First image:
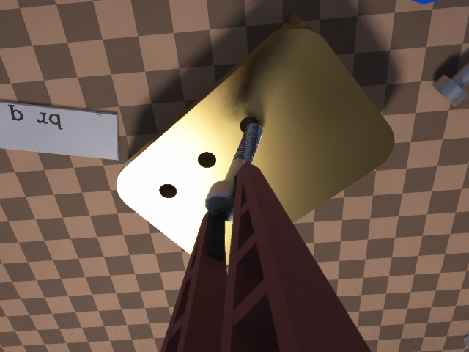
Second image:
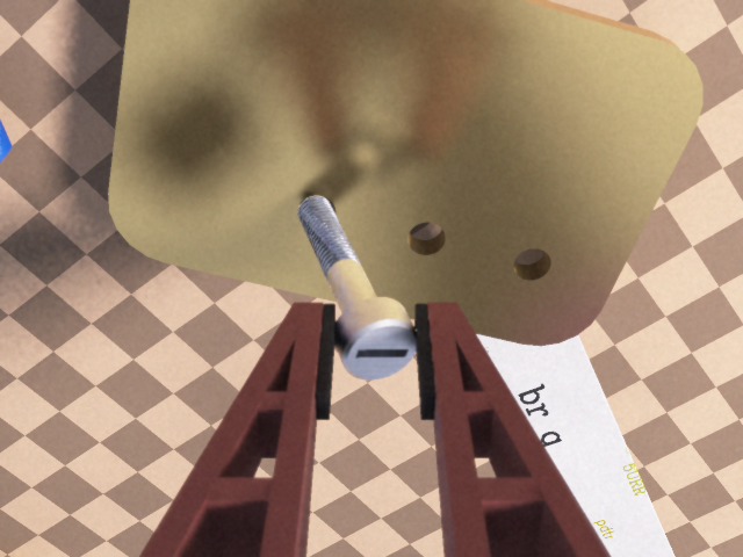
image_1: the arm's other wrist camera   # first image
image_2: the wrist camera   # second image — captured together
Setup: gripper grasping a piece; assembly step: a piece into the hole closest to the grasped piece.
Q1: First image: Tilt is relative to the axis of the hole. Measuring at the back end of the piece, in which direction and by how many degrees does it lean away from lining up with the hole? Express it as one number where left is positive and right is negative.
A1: +17°
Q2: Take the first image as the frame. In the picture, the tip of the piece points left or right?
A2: right
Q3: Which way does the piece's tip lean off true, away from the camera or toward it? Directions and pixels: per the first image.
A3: Toward
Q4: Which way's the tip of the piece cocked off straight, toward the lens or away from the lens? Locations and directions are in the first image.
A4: Toward
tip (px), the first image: (254, 130)
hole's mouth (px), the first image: (249, 125)
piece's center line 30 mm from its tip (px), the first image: (230, 191)
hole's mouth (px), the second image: (316, 212)
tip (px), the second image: (313, 209)
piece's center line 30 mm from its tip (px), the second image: (366, 320)
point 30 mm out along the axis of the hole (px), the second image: (304, 308)
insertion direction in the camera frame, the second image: [0.00, -0.53, 0.85]
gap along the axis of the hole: 2.0 mm
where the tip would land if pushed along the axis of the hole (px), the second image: (314, 203)
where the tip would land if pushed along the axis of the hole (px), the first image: (254, 127)
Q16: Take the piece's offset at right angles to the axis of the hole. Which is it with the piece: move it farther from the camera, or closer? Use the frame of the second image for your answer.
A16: Move it farther from the camera, 1.6 mm.
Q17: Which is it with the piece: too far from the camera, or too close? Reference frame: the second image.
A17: Too close to the camera, 1.6 mm.
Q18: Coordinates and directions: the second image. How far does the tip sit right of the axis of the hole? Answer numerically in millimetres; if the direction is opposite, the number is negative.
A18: -0.6
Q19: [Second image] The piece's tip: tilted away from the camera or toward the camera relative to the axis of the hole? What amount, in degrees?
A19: toward, 4 degrees
